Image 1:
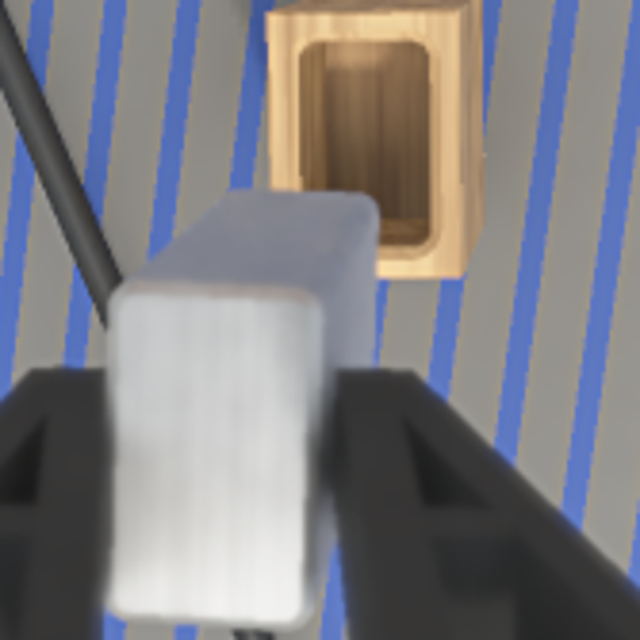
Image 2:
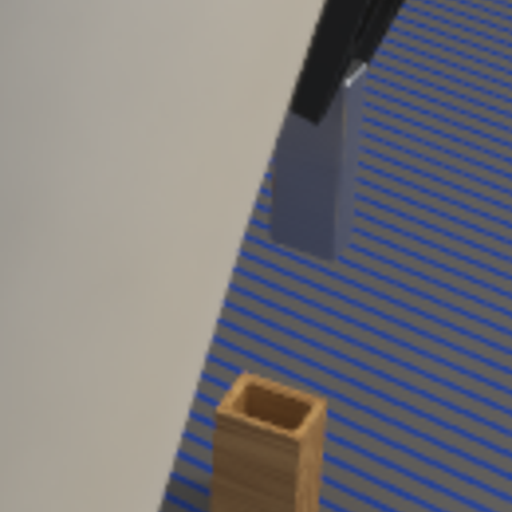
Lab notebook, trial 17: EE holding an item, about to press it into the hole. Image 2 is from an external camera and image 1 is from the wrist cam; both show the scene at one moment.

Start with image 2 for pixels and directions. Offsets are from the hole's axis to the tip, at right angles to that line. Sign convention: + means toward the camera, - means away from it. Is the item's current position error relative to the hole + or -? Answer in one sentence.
The error is +.
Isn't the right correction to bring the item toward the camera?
No
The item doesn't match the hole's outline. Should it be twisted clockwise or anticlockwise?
anticlockwise
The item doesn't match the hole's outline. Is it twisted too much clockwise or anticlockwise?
clockwise
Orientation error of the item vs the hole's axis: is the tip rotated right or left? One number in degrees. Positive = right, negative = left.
0
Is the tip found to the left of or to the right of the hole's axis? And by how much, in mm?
right, 7.8 mm
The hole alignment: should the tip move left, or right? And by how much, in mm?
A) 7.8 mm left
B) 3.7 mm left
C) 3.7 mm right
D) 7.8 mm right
A
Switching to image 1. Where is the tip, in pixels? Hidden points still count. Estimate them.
(296, 318)
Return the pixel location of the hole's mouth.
(363, 145)
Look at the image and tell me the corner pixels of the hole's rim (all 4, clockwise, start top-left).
(296, 41), (428, 40), (431, 249), (299, 249)
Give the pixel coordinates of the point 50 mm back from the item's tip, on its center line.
(226, 430)
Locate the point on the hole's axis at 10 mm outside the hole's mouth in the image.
(354, 154)
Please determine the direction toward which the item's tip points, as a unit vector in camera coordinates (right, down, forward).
[0.14, -0.10, 0.99]
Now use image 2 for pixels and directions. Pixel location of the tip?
(309, 241)
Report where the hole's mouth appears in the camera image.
(271, 404)
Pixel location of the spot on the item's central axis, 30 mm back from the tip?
(316, 152)
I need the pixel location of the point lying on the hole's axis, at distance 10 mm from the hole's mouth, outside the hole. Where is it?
(272, 379)
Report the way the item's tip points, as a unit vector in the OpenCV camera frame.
[-0.02, 0.84, 0.55]
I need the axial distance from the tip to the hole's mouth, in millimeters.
64.2 mm
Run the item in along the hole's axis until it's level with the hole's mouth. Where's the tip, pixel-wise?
(297, 412)
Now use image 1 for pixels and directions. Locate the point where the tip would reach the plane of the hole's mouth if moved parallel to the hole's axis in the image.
(368, 225)
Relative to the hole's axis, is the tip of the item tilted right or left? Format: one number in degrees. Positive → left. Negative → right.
2
